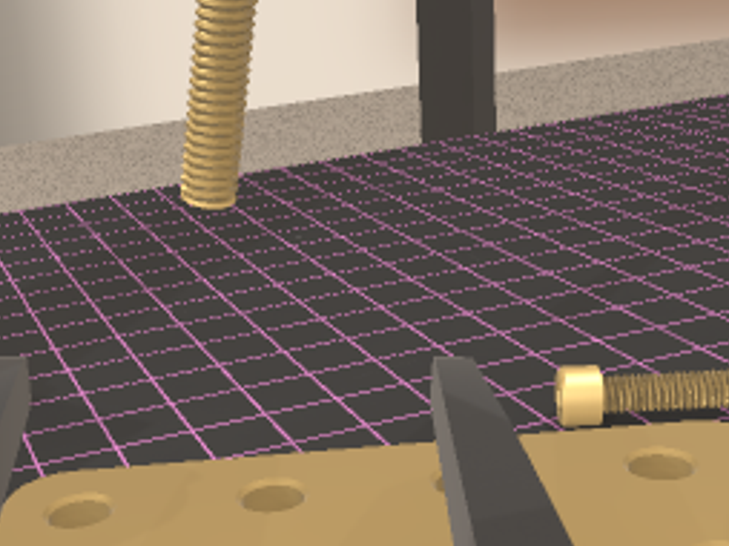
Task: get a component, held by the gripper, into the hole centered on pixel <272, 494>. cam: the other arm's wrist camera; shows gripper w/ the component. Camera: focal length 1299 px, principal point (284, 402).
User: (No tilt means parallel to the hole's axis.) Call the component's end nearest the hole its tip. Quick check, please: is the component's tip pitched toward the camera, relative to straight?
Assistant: No
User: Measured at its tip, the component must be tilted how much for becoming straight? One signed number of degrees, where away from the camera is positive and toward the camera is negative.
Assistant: -9.3°
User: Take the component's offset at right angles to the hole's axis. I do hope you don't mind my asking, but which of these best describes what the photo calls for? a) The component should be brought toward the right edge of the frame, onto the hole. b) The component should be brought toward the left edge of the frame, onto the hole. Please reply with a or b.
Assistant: a
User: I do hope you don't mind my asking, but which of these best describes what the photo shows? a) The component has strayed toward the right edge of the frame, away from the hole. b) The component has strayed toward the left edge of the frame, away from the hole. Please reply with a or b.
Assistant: b
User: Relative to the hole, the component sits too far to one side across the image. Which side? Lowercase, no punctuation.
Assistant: left
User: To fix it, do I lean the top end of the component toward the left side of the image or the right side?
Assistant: Left side
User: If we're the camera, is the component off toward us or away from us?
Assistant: away from us
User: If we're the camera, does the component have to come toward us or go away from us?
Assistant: toward us
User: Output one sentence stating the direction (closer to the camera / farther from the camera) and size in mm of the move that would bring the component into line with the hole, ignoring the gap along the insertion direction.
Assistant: Move it 16.6 mm closer to the camera.
